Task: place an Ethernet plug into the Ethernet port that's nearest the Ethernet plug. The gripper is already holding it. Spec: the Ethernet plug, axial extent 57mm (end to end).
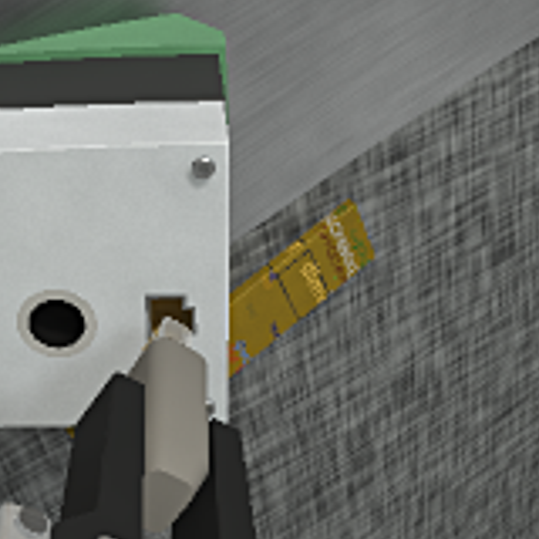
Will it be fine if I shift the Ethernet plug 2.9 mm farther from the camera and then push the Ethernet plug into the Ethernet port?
Not yet. Swing the Ethernet plug's rear end 5 degrees farther from the camera, pivoting on its tip. Turn it 34 degrees counterclockwise, as seen from its rear end. Then make that move, and slide it straight in.
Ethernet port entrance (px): [166, 321]
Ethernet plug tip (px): [165, 341]
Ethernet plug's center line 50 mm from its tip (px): [157, 479]
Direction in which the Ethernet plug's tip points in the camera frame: [0.03, -0.57, 0.82]
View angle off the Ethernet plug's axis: 29 degrees
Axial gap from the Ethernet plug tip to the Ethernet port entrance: 12.9 mm
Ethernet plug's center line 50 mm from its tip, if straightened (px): [163, 496]
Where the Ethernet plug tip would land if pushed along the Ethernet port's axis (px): [165, 310]
